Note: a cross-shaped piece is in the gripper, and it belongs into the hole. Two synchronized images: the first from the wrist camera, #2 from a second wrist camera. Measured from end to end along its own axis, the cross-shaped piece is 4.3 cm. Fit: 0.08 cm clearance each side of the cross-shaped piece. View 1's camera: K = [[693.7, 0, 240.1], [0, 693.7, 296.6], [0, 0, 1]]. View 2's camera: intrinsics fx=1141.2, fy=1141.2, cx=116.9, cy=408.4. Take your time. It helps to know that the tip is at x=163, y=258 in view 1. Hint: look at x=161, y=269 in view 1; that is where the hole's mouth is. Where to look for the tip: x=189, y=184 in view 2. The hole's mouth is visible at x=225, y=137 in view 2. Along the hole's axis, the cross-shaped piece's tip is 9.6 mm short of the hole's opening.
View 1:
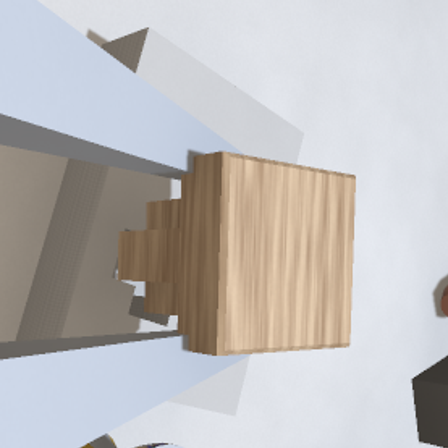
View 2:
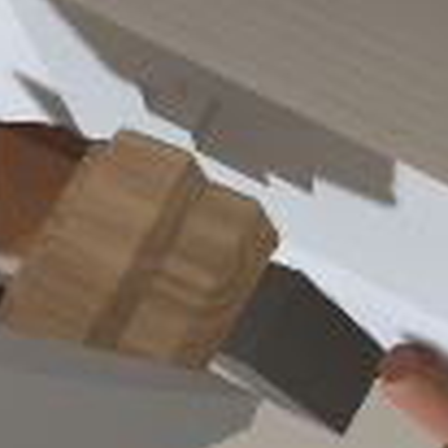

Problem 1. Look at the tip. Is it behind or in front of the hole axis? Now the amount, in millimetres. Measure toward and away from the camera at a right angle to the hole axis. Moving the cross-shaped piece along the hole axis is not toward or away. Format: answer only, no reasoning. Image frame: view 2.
in front, 7 mm
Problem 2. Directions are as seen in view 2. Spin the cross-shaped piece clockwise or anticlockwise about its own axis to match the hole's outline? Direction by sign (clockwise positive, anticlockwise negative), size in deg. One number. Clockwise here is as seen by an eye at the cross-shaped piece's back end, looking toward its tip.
16
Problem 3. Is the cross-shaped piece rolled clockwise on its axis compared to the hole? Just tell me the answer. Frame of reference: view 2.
no
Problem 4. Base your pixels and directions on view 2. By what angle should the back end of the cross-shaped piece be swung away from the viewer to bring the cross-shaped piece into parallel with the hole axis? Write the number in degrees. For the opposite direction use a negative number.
3
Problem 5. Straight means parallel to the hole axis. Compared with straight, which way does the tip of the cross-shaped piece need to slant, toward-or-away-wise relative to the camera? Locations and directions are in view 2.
Toward the camera
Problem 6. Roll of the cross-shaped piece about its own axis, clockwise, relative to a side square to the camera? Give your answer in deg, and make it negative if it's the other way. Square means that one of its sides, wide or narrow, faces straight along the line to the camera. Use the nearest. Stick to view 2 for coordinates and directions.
-30
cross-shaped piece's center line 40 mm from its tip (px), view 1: x=283, y=258
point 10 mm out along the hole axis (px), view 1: x=186, y=270
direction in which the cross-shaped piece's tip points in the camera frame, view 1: [-0.66, -0.04, 0.75]
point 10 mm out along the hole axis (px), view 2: x=188, y=201
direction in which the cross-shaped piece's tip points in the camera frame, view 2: [0.50, -0.87, 0.07]
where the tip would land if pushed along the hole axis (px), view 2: x=227, y=119
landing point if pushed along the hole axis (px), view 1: x=139, y=257
